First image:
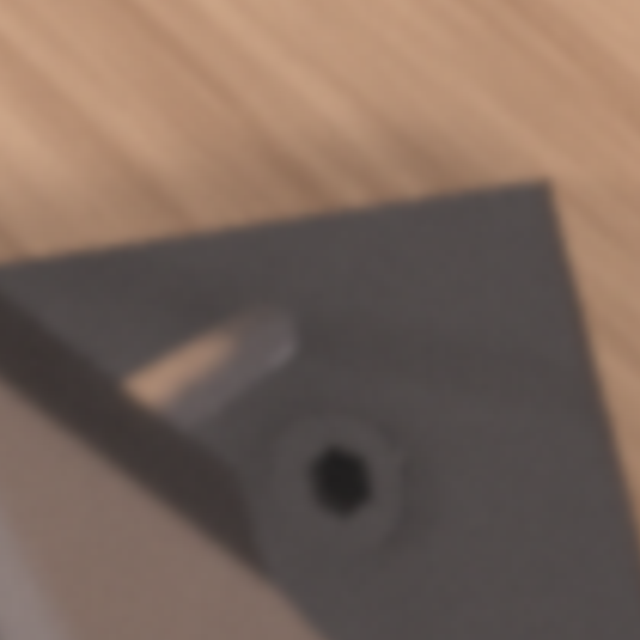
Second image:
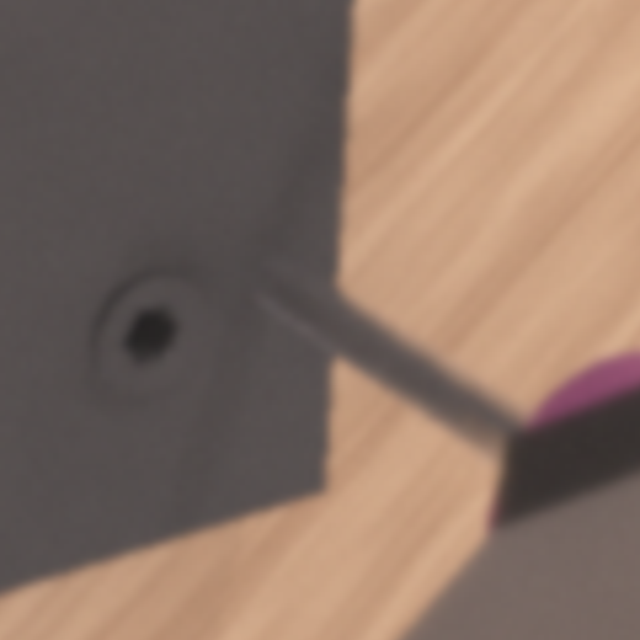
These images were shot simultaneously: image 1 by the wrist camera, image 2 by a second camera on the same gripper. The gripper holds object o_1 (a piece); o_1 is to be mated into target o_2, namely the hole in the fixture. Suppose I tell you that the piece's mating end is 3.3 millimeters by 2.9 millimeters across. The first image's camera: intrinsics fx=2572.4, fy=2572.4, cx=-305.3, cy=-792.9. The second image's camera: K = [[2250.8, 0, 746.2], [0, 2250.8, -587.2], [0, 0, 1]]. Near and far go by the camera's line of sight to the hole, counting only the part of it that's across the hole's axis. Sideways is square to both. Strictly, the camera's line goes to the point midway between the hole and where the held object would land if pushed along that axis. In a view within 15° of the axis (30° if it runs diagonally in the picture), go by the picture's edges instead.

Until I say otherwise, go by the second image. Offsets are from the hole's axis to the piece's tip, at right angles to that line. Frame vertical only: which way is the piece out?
Toward the top
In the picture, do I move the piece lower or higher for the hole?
Move it lower in the picture.
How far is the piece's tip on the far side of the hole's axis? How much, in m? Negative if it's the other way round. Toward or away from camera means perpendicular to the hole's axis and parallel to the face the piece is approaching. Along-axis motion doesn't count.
0.005
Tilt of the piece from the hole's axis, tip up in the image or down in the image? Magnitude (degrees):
1° down
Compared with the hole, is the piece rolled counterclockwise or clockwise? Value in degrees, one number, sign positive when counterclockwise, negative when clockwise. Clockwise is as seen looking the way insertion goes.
9
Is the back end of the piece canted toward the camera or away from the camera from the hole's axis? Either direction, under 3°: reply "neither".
toward
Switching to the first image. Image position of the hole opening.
[338, 481]
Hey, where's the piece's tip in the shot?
[271, 331]
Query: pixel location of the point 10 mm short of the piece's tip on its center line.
[219, 365]
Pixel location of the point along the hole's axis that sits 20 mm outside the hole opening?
[267, 525]
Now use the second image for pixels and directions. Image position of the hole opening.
[153, 335]
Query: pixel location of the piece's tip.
[273, 278]
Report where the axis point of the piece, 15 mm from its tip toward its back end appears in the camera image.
[374, 345]
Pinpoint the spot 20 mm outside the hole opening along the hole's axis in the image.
[313, 469]
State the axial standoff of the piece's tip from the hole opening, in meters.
0.000
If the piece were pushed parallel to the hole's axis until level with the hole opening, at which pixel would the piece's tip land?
[270, 276]
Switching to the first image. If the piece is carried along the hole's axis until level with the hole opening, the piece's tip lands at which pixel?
[272, 331]
